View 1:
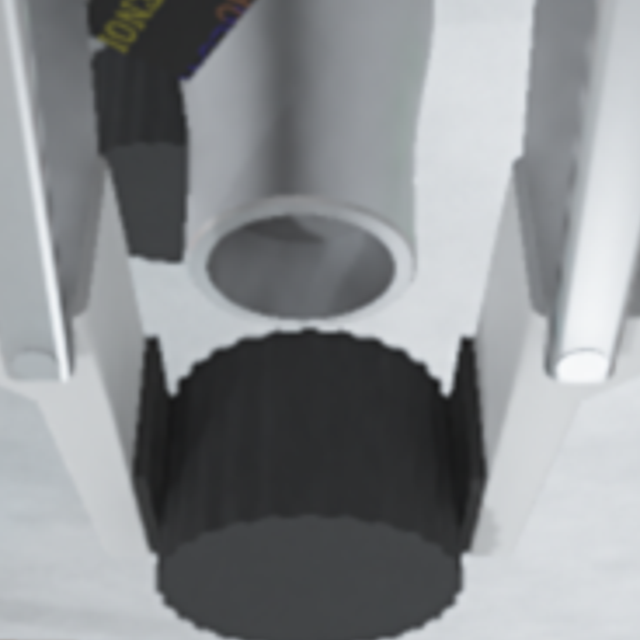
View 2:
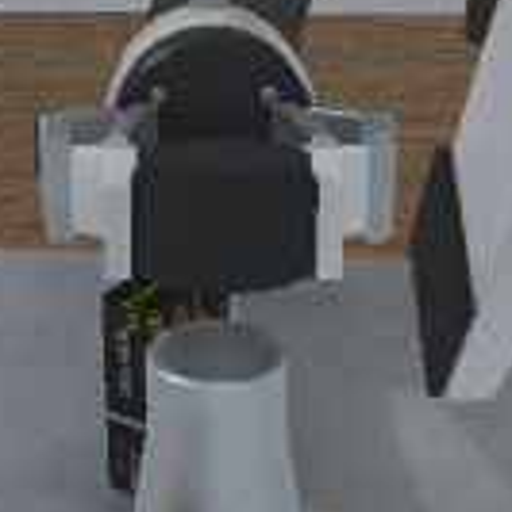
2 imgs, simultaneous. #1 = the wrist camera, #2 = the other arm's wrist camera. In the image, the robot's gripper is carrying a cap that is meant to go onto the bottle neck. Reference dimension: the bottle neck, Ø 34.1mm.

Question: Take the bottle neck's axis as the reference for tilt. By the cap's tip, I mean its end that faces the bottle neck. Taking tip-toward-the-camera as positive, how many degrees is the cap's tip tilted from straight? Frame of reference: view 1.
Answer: -8.5 degrees
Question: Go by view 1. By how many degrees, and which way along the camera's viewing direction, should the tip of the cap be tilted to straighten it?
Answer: 8.5° toward the camera
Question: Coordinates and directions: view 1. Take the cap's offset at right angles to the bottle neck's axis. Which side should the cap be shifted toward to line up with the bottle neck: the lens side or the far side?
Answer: the lens side
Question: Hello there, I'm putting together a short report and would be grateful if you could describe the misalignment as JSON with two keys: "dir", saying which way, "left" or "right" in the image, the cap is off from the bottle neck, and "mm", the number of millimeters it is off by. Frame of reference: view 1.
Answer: {"dir": "right", "mm": 1}
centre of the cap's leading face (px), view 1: (309, 416)
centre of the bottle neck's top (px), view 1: (301, 271)
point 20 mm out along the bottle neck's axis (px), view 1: (299, 393)
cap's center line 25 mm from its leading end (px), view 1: (309, 576)
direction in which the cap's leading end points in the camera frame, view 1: [0.00, -0.85, 0.52]
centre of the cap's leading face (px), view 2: (223, 269)
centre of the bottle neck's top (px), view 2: (216, 350)
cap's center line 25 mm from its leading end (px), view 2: (224, 163)
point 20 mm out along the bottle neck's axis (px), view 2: (217, 275)
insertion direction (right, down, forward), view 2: [0.01, 0.90, 0.44]
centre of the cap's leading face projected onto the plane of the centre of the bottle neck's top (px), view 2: (223, 354)
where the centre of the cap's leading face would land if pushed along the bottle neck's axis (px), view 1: (310, 279)
